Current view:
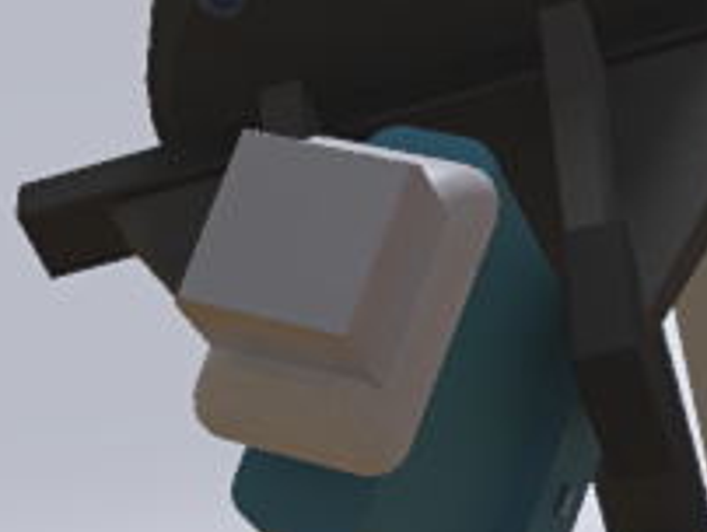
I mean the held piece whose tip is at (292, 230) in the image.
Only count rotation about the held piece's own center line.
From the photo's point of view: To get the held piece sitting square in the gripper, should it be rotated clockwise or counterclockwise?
counterclockwise
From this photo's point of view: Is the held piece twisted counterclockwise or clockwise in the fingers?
clockwise
